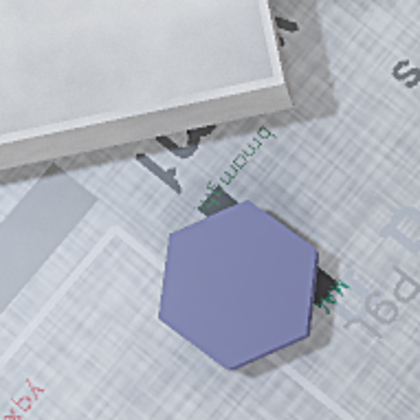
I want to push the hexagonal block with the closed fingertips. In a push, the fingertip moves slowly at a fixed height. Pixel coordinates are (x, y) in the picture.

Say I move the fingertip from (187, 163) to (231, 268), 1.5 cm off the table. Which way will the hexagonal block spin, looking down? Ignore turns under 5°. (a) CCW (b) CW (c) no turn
c
